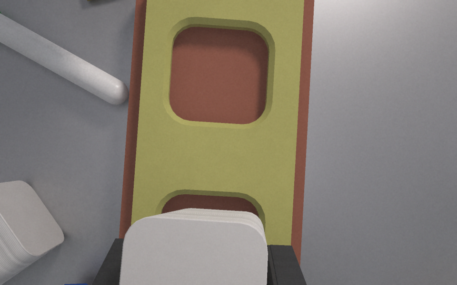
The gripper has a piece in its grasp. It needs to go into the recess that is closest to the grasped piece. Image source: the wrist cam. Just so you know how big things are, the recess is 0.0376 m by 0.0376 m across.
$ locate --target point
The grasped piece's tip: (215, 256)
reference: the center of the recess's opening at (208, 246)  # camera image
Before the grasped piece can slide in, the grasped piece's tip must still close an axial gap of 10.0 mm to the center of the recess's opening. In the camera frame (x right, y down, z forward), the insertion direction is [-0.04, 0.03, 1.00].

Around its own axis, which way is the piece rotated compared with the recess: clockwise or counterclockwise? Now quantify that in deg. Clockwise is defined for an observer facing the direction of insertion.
0.3° counterclockwise

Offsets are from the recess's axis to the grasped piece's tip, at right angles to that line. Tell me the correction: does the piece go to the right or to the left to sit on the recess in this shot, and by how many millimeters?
To the left, 3 millimeters

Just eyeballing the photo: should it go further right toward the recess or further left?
It should go further left.

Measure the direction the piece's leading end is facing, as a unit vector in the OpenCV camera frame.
[0.08, 0.14, 0.99]

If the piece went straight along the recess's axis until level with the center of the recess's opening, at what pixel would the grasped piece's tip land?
(215, 249)

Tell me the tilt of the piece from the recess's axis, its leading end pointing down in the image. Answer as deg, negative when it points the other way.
5.9

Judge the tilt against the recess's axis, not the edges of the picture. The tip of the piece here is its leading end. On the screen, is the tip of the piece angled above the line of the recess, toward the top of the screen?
No

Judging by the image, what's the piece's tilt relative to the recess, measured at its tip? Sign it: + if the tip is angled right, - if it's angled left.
6.7°

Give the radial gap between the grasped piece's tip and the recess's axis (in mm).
3
